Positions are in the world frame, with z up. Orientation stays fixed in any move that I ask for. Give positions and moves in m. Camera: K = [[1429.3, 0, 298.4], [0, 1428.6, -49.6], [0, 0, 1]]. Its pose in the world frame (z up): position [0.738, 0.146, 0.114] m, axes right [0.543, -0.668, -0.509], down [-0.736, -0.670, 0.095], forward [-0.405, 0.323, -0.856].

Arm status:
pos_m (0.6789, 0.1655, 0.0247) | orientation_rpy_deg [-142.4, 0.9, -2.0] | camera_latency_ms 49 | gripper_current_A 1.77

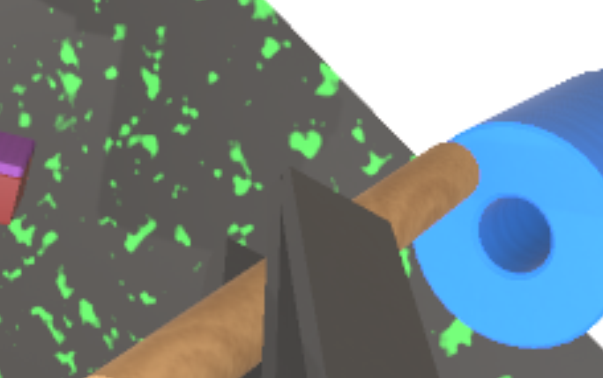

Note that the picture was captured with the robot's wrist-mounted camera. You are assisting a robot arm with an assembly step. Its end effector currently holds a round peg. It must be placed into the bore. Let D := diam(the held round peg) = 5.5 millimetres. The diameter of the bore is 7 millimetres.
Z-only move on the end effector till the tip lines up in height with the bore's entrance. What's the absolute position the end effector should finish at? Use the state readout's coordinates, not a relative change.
(0.6789, 0.1655, 0.0233)
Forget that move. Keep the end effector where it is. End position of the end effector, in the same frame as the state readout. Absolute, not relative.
(0.6789, 0.1655, 0.0247)
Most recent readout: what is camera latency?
49 ms
